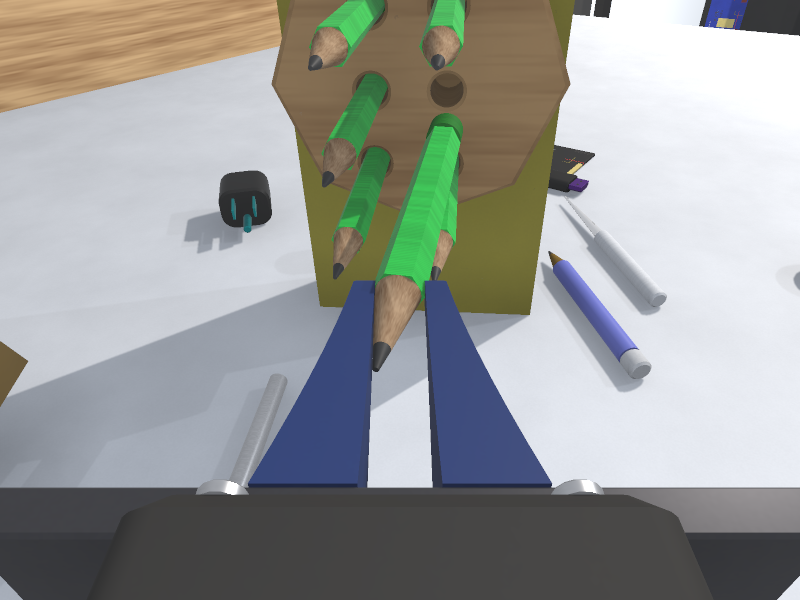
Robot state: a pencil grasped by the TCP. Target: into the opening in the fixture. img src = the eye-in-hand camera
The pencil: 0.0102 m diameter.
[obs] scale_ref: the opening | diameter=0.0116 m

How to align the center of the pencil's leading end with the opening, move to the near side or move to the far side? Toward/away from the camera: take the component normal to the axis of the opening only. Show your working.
Leading end at [446, 128], opening at [446, 91]
Gap along the axis ≈ 29.3 mm
Pushed straight in, it lands at [449, 99]
Its miss has a component of 8.1 px to the far side
Scale that way ≈ 2.97 px/mm
Offset = 8.1 / 2.97 = 2.7 mm
Answer: Near side

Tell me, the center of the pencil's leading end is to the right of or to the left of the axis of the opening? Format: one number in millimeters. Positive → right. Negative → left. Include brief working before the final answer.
Leading end at [446, 128], opening at [446, 91]
Gap along the axis ≈ 29.3 mm
Pushed straight in, it lands at [449, 99]
Its miss has a component of 3.7 px right
Scale that way ≈ 2.89 px/mm
Offset = 3.7 / 2.89 = 1.3 mm
Answer: 1.3

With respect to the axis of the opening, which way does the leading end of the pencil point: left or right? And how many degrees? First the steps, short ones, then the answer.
Leading end at [446, 128]
50 mm back along its center line: [423, 206]
If it were straight, that would be at [439, 201]
The difference has a component of 15.1 px left
At about 4.29 px/mm, that's 15.1 / 4.29 = 3.5 mm
Its back end leans asin(3.5 / 50) = 4° that way, so its leading end points right
Answer: Right, 4 degrees

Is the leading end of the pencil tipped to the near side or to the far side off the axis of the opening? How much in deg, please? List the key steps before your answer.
If it were straight, the pencil would be seen about 19° from end-on
It's seen about 21° from end-on
Its back end leans 21 - 19 = 2° to the far side, so its leading end points to the near side
Answer: Near side, 2 degrees
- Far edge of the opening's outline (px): [444, 108]
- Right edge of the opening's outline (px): [463, 93]
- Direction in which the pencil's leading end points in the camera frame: [0.17, -0.61, 0.78]
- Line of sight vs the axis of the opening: 16 degrees
